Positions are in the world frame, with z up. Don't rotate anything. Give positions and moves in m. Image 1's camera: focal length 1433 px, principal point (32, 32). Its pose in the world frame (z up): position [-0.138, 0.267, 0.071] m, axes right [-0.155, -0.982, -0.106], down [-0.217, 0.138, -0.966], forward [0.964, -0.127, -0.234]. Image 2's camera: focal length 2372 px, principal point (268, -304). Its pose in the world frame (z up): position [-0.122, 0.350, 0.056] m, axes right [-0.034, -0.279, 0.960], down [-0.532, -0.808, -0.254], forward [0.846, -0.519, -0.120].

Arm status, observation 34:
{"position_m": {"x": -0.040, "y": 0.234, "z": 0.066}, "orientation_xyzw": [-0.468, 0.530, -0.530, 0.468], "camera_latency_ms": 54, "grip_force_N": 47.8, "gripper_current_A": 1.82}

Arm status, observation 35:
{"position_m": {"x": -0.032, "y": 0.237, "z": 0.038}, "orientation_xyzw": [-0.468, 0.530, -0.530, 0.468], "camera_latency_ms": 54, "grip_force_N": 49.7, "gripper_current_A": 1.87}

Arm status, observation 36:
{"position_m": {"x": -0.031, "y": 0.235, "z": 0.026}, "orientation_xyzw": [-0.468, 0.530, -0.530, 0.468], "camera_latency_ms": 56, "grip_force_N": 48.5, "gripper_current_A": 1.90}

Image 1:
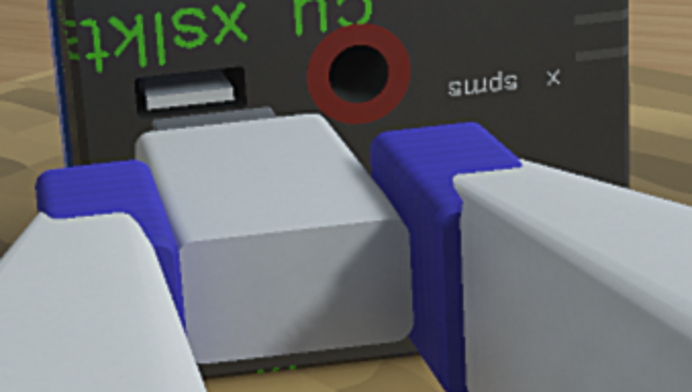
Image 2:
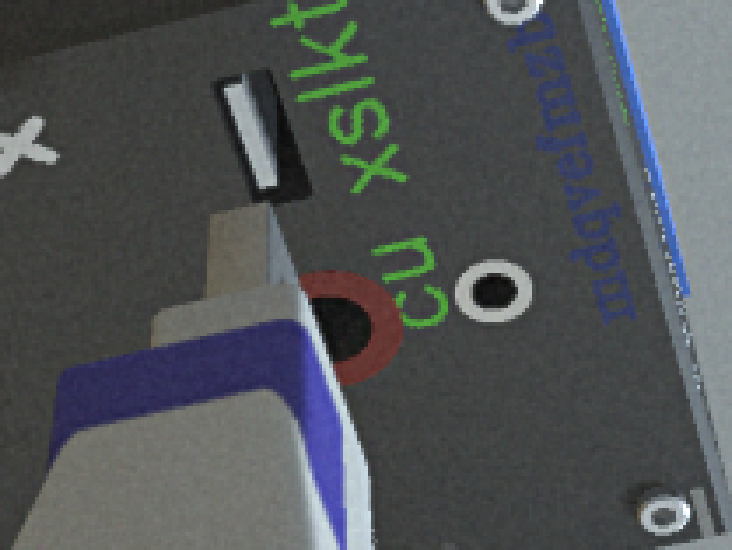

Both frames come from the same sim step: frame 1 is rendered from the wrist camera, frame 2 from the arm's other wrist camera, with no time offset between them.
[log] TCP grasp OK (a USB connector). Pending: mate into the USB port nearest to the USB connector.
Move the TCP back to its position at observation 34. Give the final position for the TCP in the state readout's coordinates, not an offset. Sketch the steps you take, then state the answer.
Now at {"x": -0.031, "y": 0.235, "z": 0.026}
Move by {"x": -0.009, "y": -0.001, "z": 0.040}
x: -0.031 - 0.009 = -0.040
y: 0.235 - 0.001 = 0.234
z: 0.026 + 0.040 = 0.066
=> {"x": -0.040, "y": 0.234, "z": 0.066}
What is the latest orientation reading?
[-0.468, 0.530, -0.530, 0.468]
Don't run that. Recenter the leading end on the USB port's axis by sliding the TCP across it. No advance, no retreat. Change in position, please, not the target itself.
{"x": 0.000, "y": 0.000, "z": 0.000}
